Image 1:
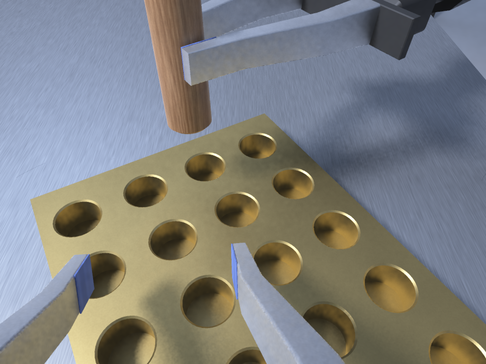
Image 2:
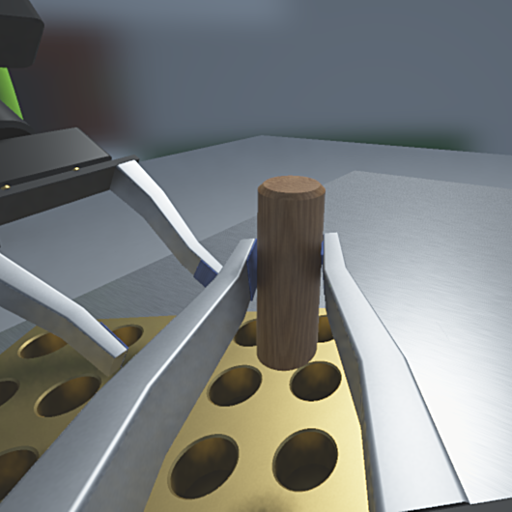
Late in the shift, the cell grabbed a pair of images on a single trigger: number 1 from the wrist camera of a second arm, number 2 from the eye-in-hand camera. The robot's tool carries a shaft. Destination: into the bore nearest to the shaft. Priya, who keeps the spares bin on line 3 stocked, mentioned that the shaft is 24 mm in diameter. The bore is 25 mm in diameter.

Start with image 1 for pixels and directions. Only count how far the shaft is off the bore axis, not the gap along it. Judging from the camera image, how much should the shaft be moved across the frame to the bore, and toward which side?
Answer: 6 mm toward the right

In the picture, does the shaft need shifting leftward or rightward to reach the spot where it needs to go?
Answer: It needs shifting rightward.

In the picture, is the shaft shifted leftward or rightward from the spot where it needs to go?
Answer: It's shifted leftward.

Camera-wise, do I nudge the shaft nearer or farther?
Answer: farther

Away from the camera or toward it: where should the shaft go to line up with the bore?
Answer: Away from it

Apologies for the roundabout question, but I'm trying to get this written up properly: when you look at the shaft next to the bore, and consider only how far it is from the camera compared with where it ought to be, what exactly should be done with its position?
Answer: Move it farther from the camera

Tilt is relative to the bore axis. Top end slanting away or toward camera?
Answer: away

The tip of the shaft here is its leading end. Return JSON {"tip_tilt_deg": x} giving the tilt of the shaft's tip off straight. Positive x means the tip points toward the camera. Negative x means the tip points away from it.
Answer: {"tip_tilt_deg": 6}
